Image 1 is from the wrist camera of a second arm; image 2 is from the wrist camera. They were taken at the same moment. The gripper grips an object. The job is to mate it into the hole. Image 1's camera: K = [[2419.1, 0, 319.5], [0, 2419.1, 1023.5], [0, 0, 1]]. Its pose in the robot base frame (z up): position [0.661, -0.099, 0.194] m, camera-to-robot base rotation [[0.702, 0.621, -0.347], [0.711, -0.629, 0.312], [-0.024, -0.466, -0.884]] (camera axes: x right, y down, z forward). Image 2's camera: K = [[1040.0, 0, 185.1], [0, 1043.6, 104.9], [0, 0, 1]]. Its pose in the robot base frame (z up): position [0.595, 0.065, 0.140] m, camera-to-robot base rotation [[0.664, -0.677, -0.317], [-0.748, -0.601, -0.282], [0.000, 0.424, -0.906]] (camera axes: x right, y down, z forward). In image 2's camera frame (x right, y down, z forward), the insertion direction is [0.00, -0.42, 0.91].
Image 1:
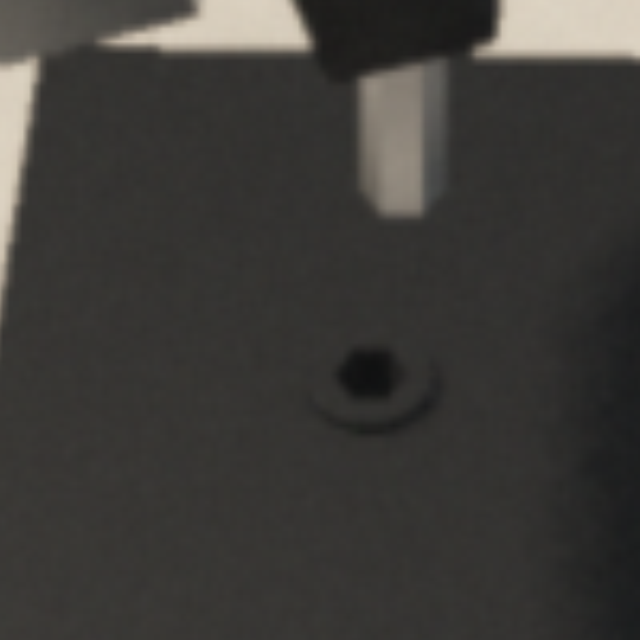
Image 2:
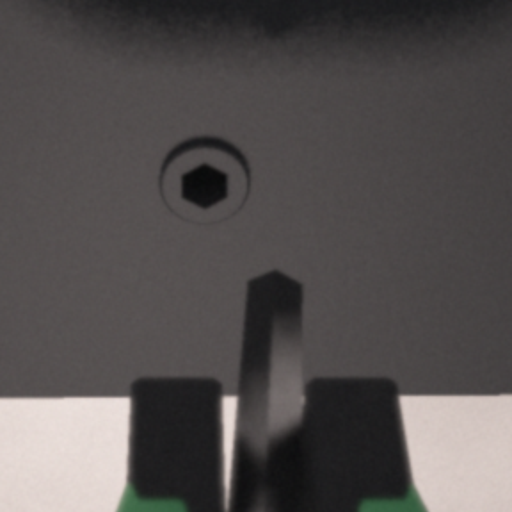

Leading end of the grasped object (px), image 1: (402, 195)
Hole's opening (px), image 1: (370, 373)
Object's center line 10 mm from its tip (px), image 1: (402, 91)
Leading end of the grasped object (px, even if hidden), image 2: (274, 293)
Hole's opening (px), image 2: (204, 186)
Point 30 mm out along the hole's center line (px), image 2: (209, 322)
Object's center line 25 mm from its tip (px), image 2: (266, 463)
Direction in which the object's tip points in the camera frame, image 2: [0.11, -0.43, 0.90]
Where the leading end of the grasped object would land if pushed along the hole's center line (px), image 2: (257, 165)
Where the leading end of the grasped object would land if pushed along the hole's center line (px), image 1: (400, 431)

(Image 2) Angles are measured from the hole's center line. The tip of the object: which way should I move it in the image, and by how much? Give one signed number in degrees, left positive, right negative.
6°

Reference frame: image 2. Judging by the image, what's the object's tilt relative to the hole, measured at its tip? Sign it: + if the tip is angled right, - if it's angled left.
6°

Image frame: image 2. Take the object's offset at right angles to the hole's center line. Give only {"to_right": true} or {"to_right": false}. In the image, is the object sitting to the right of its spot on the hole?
{"to_right": true}

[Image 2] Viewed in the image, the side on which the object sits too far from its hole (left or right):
Right

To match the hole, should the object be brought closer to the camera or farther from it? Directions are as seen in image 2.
Farther

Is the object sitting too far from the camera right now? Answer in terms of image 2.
No

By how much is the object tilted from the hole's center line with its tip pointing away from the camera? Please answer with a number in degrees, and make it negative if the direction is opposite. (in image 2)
0
